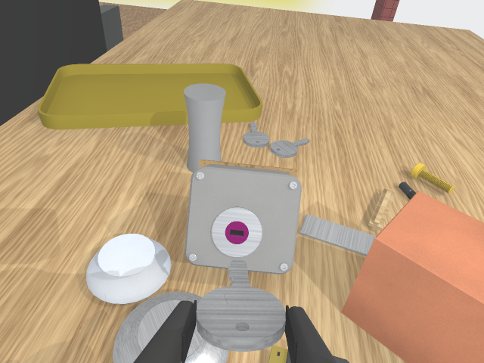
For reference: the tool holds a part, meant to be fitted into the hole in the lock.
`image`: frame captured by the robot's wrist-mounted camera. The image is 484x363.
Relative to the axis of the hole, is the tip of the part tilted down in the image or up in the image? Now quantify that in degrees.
9° up

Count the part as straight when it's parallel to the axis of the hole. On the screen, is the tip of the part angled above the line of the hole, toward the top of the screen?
Yes

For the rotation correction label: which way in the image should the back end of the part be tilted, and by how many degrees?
Left, 4°

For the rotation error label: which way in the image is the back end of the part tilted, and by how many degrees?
Right, 4°

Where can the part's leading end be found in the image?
[236, 261]

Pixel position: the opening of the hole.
[236, 232]

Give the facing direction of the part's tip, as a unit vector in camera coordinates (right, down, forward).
[-0.05, -0.24, 0.97]

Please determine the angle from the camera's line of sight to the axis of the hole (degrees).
14

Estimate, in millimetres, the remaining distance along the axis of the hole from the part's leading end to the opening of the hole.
Hard to tell when looking along the axis: roughly 49 to 70 mm. A look from the side would settle it.

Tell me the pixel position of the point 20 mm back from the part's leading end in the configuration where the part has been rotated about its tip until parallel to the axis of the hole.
[234, 279]

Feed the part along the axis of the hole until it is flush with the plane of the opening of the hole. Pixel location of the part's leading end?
[239, 230]
